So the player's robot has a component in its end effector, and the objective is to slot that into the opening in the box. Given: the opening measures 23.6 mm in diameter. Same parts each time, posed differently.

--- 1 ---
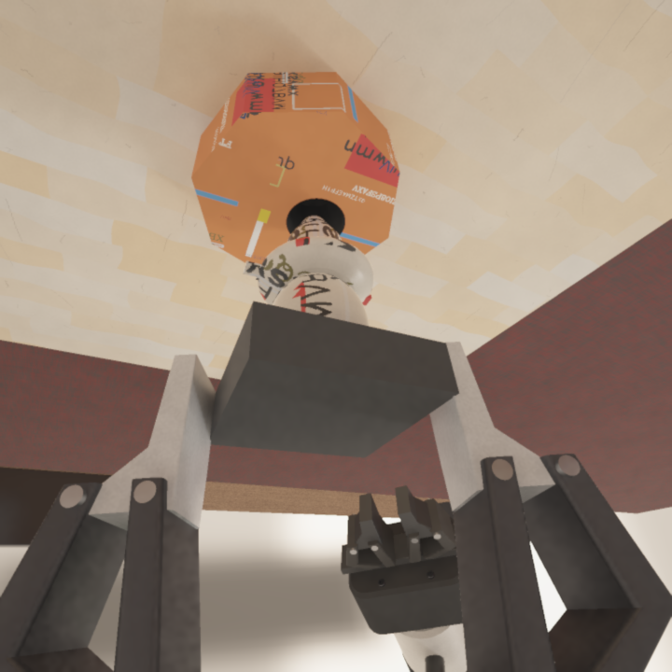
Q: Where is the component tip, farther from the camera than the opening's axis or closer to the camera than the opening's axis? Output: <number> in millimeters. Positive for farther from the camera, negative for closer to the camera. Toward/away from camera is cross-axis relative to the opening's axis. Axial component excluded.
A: 0.0

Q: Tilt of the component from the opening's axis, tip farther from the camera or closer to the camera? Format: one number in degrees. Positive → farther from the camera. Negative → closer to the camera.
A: 0

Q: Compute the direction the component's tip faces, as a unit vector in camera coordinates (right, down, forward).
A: [-0.05, -0.82, 0.57]

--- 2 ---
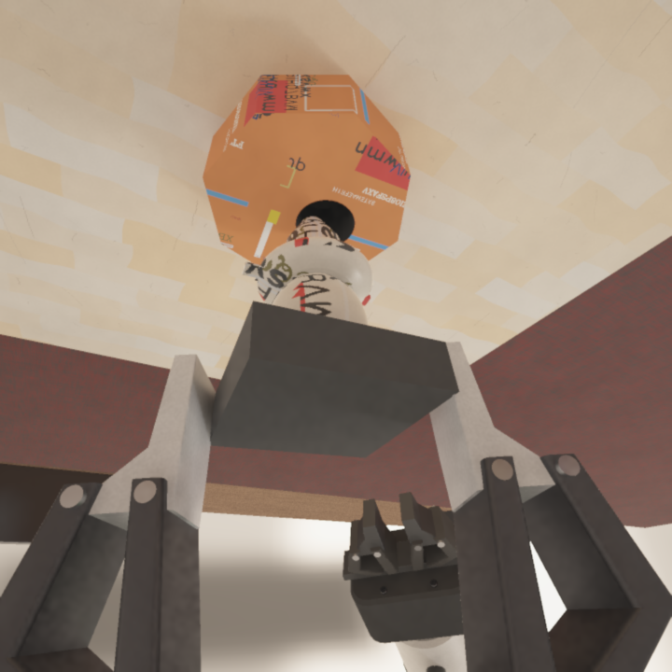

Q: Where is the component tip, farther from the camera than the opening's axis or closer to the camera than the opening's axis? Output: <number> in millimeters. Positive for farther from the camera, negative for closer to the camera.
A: -0.1

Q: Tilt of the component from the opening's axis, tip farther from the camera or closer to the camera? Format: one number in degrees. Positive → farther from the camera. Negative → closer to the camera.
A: 0

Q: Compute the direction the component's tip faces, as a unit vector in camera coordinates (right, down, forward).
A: [-0.06, -0.81, 0.58]

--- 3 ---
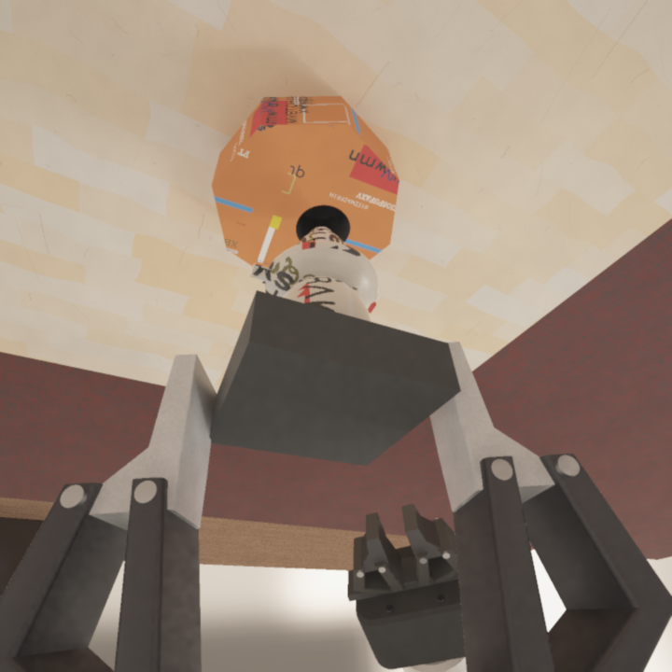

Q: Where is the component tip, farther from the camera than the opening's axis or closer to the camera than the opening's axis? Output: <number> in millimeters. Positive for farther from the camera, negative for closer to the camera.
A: -4.2

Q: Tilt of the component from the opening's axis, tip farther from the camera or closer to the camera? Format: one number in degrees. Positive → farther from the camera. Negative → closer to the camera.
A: -1

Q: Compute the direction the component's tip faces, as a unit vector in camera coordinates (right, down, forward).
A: [-0.02, -0.77, 0.64]

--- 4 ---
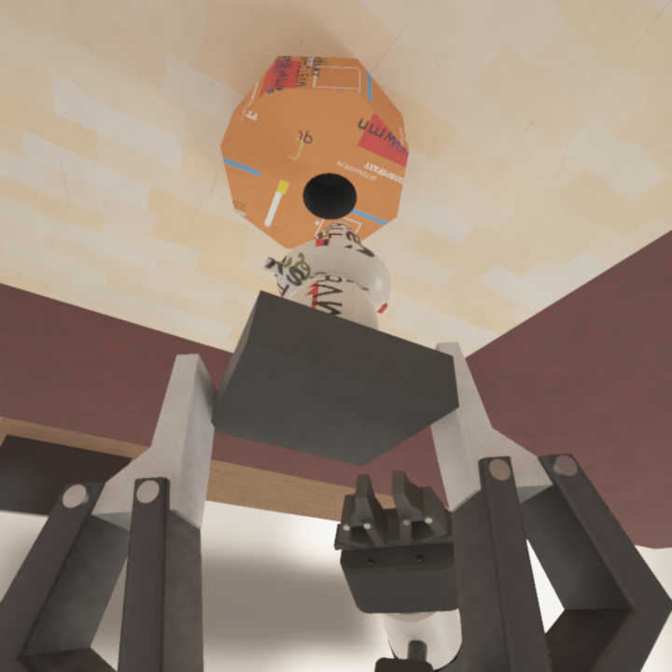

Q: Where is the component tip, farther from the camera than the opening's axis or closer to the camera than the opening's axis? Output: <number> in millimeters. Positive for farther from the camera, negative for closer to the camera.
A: -0.3

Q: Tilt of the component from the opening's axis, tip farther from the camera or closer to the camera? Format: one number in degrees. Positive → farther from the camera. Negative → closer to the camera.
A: 2

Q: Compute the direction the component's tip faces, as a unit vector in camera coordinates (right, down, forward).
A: [0.08, -0.79, 0.60]

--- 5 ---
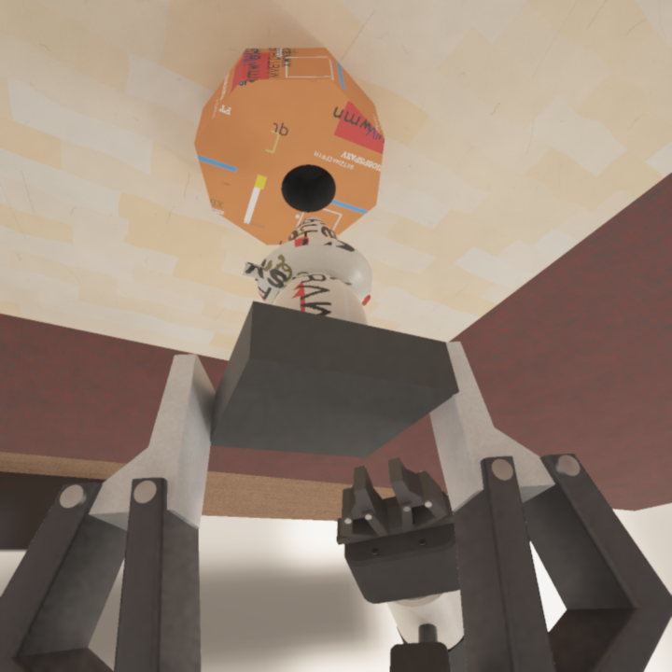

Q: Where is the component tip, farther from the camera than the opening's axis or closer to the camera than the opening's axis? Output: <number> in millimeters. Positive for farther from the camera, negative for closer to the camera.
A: 0.2

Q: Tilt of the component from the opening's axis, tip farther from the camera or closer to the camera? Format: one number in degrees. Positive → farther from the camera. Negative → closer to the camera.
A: 0

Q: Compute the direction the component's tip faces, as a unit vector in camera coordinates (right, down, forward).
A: [-0.06, -0.81, 0.58]

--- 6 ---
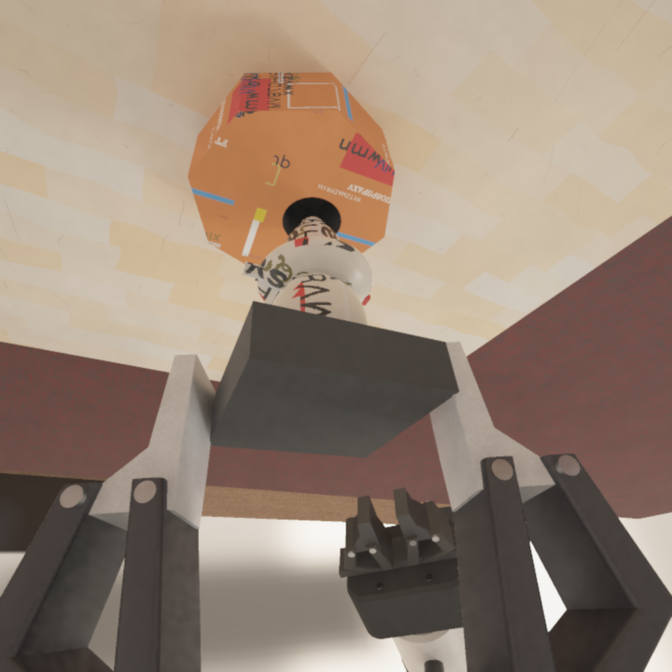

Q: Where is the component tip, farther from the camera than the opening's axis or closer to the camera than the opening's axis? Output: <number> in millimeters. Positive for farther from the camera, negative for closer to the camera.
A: 0.0

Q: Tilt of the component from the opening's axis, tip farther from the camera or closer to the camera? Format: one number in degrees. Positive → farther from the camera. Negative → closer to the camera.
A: 0

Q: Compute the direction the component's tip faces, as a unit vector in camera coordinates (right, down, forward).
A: [-0.06, -0.81, 0.58]

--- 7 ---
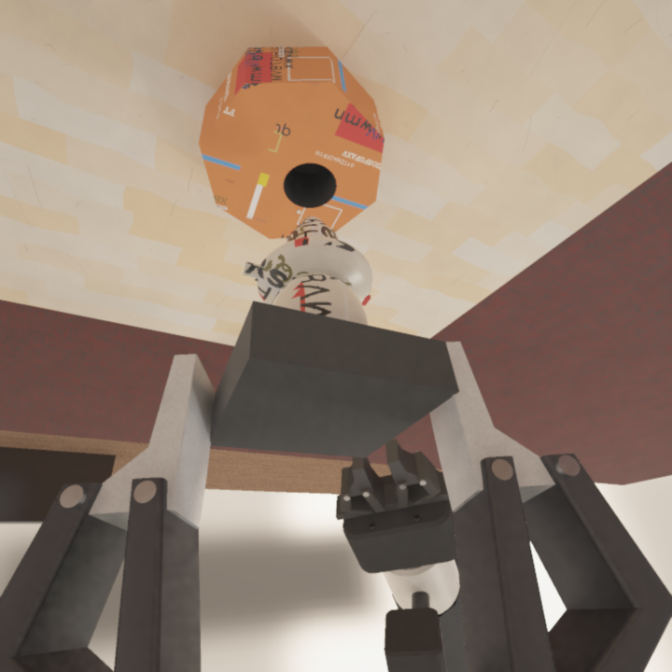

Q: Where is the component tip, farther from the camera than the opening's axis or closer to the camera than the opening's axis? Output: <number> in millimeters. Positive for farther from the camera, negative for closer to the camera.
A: -3.5

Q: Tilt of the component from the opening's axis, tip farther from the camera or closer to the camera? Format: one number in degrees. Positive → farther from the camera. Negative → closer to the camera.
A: 3

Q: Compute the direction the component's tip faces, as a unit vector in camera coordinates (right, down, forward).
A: [-0.06, -0.81, 0.58]

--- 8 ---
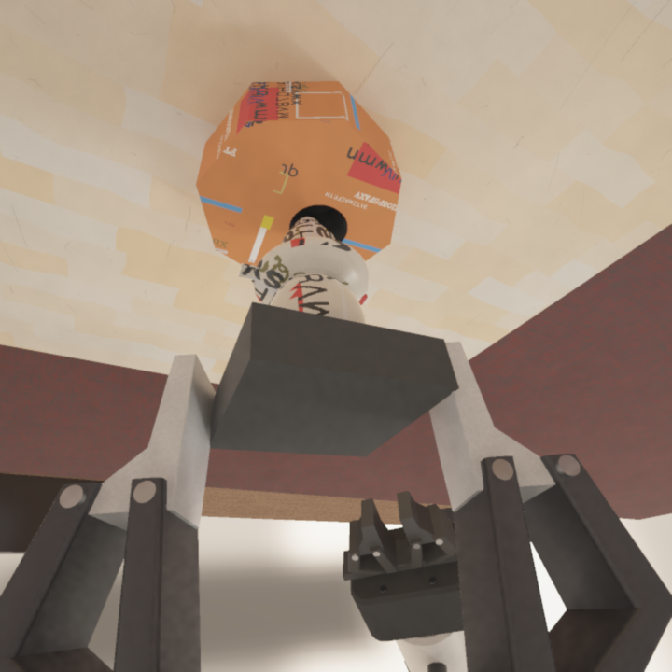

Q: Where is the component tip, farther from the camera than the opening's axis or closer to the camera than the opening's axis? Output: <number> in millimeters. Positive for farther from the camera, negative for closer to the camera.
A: -2.2

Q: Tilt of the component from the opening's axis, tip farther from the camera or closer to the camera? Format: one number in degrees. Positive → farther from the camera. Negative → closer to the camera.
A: 0

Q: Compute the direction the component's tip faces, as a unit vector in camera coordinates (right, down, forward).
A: [-0.09, -0.81, 0.58]
